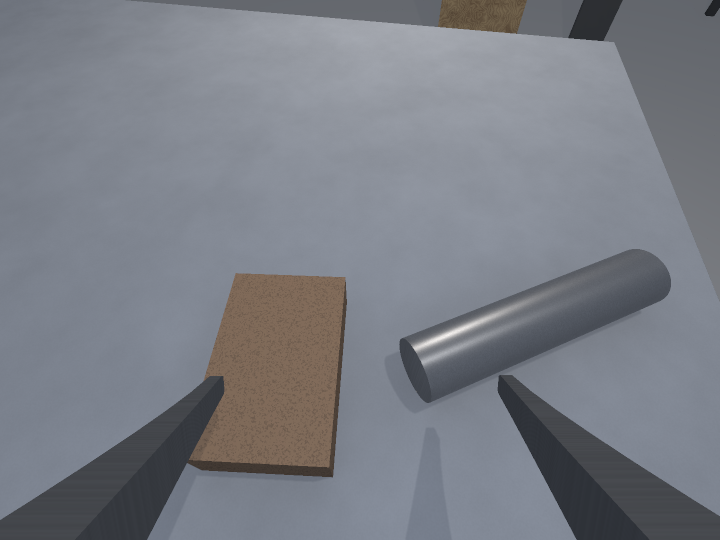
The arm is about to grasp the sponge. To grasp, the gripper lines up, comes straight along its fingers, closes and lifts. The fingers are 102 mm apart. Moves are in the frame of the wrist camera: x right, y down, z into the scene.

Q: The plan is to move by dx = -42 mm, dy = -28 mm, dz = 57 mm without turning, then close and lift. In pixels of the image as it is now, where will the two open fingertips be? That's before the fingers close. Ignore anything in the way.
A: [183, 297] and [378, 296]

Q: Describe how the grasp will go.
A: The fingers miss it, and close on air.
